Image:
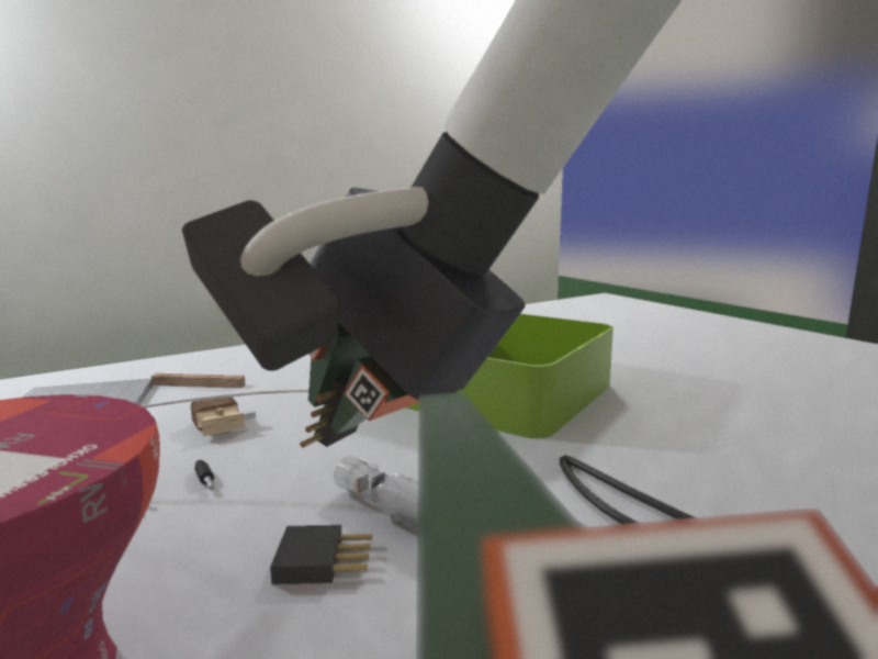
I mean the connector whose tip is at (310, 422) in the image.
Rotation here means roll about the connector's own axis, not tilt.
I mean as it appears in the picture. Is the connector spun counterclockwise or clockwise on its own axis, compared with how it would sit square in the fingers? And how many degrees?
Counterclockwise, 14°
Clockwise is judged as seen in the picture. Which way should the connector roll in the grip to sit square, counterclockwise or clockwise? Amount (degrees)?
Clockwise, 14°
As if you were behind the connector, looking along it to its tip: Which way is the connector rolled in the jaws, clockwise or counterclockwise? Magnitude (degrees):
Clockwise, 14°
